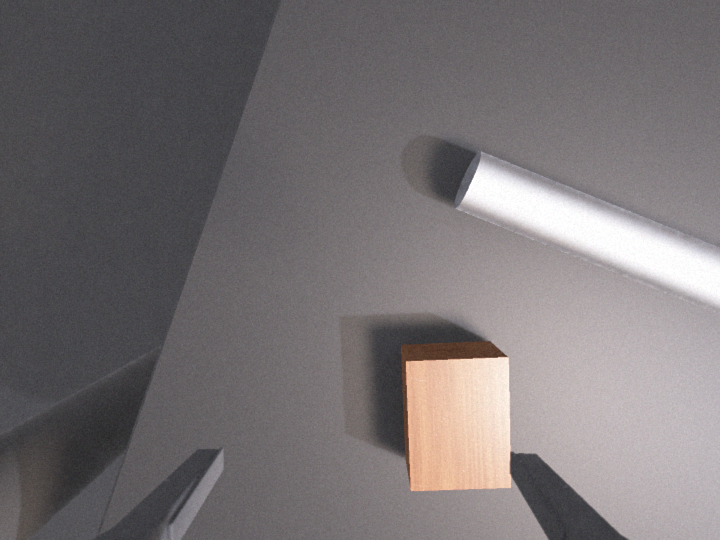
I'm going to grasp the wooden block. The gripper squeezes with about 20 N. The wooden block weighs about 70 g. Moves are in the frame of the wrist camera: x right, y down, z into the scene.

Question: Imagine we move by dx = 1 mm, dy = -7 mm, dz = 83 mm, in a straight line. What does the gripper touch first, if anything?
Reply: Nothing

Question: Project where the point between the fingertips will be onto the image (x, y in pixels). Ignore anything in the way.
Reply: (366, 366)

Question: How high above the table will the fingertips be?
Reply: 56 mm
